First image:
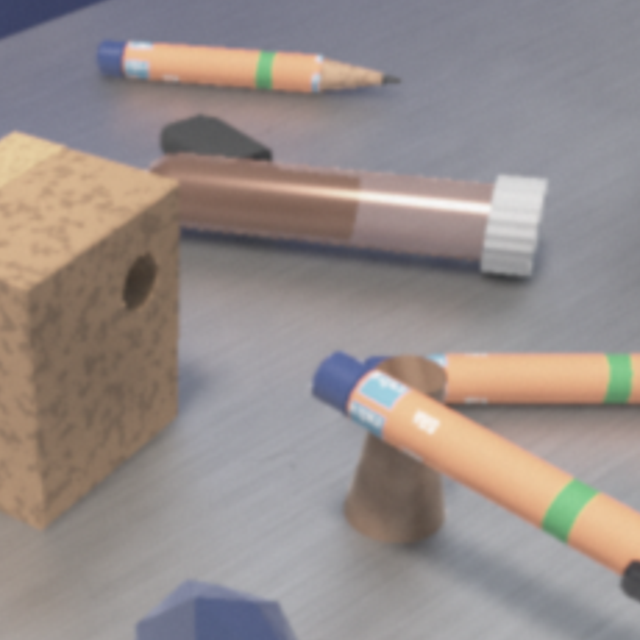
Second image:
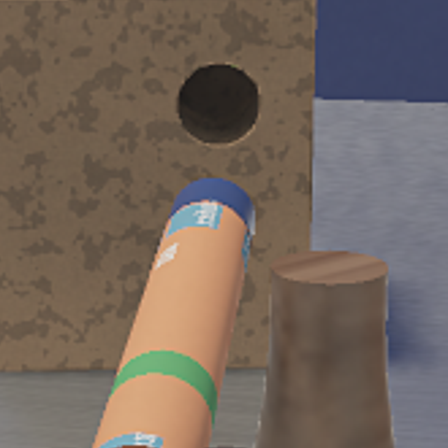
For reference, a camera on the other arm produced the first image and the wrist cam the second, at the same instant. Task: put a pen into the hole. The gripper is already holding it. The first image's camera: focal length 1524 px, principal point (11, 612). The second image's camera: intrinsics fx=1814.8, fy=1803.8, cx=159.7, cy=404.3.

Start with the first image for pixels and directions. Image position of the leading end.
(325, 373)

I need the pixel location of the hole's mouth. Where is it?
(141, 282)

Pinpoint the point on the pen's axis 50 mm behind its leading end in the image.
(559, 505)

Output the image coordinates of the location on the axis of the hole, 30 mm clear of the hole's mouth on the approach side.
(270, 326)

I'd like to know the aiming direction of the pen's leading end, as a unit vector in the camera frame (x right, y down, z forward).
[-0.68, -0.52, 0.51]

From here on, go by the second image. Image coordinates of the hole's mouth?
(218, 105)

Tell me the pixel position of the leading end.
(214, 214)

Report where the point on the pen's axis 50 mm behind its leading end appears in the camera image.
(164, 397)

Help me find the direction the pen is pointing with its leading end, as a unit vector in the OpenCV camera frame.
[0.12, -0.44, 0.89]

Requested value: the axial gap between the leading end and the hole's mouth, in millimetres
44 mm

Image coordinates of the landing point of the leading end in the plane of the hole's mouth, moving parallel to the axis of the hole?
(201, 134)

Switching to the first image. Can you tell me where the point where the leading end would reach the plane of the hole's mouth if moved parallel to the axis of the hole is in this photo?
(134, 306)

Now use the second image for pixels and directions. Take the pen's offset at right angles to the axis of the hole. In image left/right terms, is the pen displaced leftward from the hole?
Yes

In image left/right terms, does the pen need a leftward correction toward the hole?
No

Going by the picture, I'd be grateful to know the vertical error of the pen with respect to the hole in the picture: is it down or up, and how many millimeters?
Down, 4 mm

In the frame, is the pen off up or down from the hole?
down

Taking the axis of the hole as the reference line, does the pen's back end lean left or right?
Left

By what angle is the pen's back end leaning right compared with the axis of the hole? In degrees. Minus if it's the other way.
-8

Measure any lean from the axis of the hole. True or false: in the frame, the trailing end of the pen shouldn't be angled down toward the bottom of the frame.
True

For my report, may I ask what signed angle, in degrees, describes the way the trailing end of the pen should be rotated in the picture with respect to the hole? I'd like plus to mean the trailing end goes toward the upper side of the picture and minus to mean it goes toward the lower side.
+5°
